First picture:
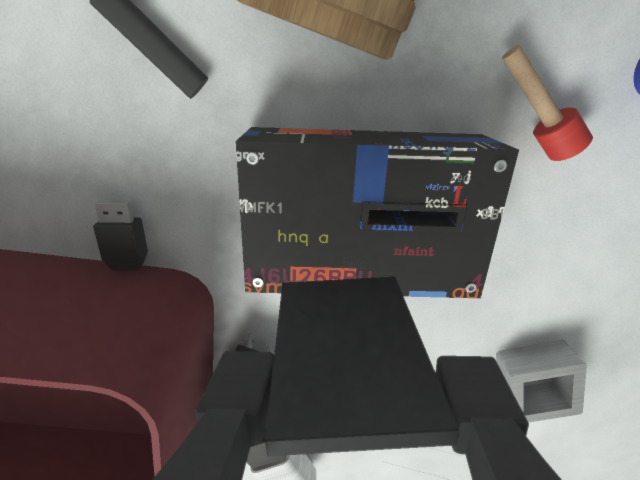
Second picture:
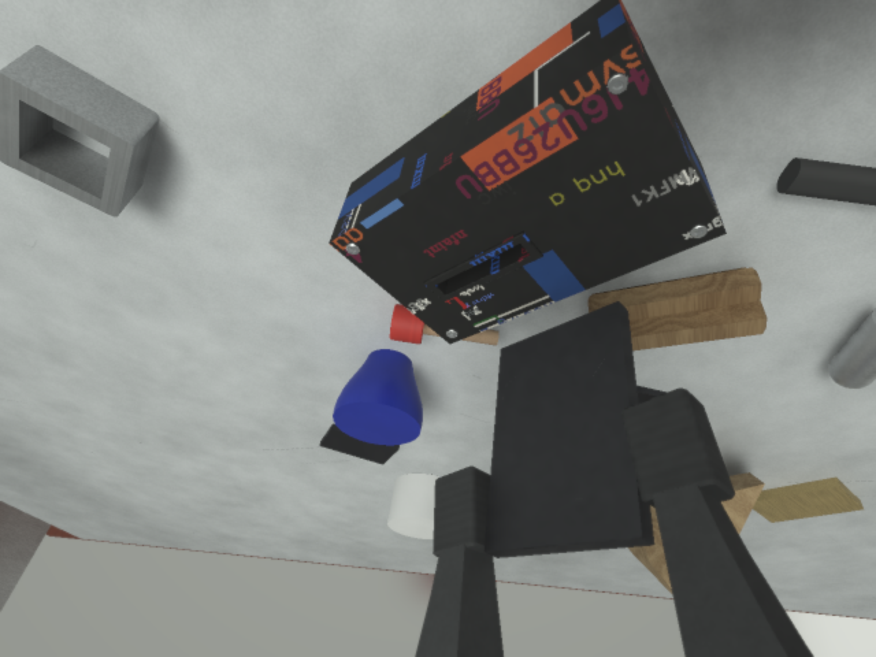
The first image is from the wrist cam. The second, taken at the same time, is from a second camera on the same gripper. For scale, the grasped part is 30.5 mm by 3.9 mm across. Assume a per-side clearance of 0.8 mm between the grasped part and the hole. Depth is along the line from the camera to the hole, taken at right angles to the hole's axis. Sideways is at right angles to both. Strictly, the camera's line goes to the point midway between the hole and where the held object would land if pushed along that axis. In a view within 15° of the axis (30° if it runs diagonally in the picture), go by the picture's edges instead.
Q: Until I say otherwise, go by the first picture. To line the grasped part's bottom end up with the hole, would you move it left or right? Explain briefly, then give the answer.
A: Leading end at (338, 285), hole at (413, 218)
Gap along the axis ≈ 38.6 mm
Pushed straight in, it lands at (333, 228)
Its miss has a component of 78.4 px left
Scale that way ≈ 2.78 px/mm
Offset = 78.4 / 2.78 = 28.2 mm
So: right

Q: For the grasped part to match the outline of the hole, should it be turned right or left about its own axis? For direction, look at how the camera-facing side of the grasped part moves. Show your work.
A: Across its leading end, its midline runs from (282, 288) to (394, 282)
Matched to the hole, that would run from (282, 284) to (394, 285)
So it's rolled about 4° left
So: right

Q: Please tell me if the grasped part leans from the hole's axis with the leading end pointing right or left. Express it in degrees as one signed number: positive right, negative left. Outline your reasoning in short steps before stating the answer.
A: Leading end at (338, 285)
30 mm back along its center line: (350, 366)
If it were straight, that would be at (346, 366)
The difference has a component of 4.1 px right
At about 4.95 px/mm, that's 4.1 / 4.95 = 0.8 mm
Its tail end leans asin(0.8 / 30) = 2° that way, so its leading end points left
So: -2
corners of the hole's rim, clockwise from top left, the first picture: (369, 209), (458, 212), (455, 226), (368, 224)
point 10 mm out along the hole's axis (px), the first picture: (419, 229)
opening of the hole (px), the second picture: (480, 271)
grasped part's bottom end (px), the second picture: (559, 330)
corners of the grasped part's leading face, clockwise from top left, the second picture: (500, 348), (618, 299), (628, 310), (510, 356)
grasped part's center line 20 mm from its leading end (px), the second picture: (560, 409)
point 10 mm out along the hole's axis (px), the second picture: (478, 295)
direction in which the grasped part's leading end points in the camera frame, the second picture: [0.14, -0.78, 0.60]
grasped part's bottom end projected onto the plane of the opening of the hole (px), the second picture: (554, 219)
